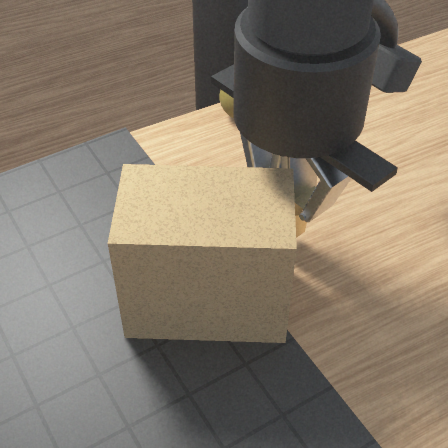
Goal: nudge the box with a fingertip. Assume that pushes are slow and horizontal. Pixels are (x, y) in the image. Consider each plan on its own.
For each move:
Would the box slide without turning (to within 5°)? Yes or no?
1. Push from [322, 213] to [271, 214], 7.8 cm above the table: Yes
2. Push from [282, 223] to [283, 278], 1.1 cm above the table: No
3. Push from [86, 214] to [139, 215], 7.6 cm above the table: Yes
